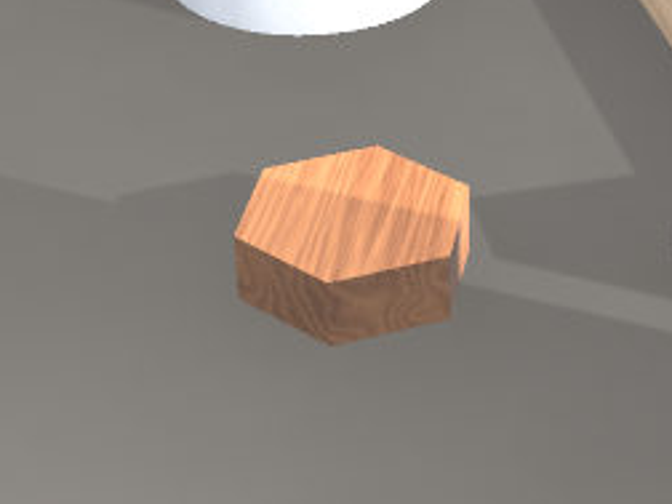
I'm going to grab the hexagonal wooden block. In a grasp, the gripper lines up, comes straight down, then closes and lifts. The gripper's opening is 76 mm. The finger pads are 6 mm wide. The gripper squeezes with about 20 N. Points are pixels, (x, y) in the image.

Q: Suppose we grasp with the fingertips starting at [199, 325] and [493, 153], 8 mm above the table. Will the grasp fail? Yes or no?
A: No
